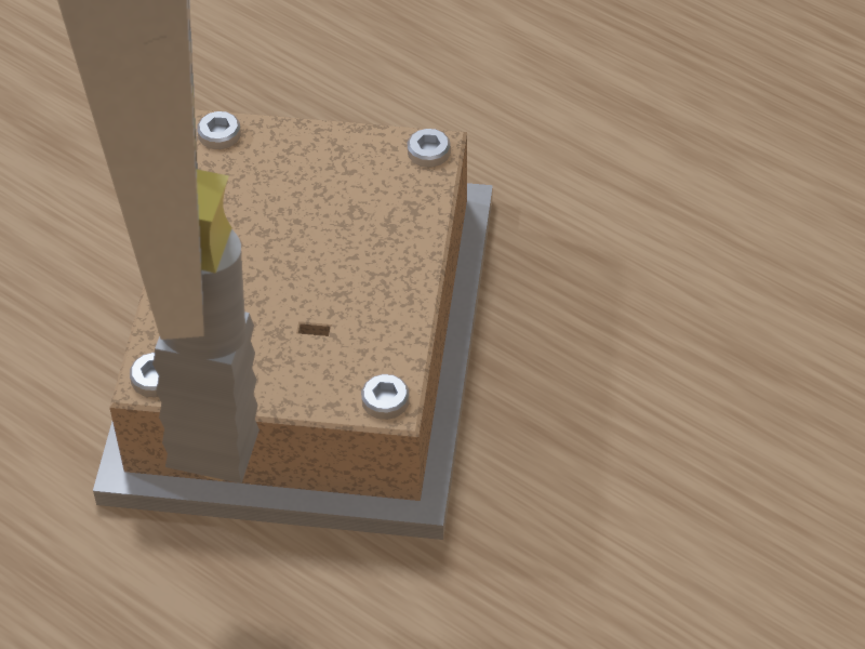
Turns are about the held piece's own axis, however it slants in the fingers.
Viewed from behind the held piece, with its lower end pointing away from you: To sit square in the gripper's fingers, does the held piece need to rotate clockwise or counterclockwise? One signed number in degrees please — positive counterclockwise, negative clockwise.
18

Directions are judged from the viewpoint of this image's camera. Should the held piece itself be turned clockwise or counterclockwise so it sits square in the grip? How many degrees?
18° counterclockwise

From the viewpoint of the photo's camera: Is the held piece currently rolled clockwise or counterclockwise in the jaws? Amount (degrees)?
18° clockwise
